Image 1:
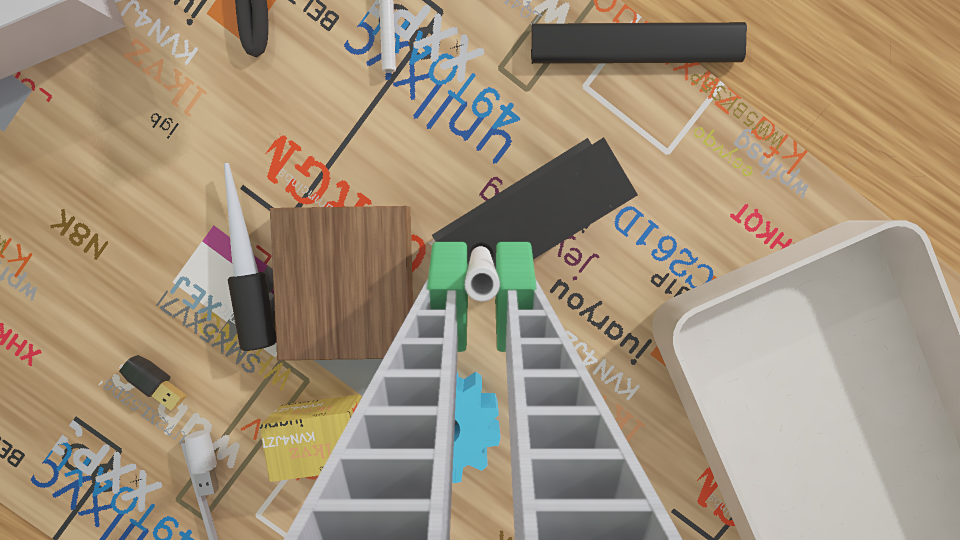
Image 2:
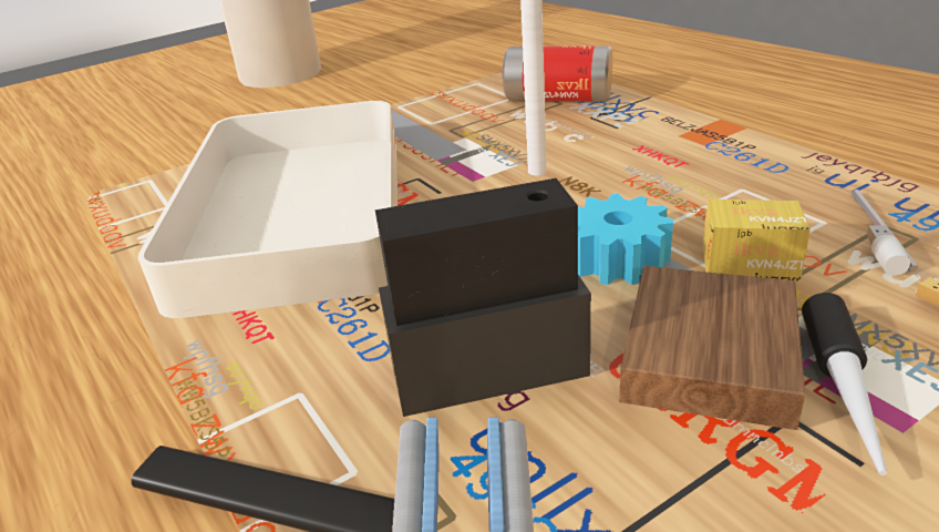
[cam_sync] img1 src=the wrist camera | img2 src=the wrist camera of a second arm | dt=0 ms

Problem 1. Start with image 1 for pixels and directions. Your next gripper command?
It's lined up and straight, so push it straight in.
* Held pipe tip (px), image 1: (480, 256)
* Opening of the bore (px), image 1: (481, 254)
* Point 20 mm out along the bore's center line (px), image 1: (481, 258)
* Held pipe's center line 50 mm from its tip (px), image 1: (481, 268)
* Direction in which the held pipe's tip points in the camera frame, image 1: [0.00, -0.09, 1.00]
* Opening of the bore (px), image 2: (537, 195)
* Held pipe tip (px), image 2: (537, 171)
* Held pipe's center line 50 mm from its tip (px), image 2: (532, 26)
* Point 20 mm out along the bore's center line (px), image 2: (535, 143)
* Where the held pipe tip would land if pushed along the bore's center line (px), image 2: (538, 195)
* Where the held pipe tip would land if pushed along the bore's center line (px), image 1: (480, 254)
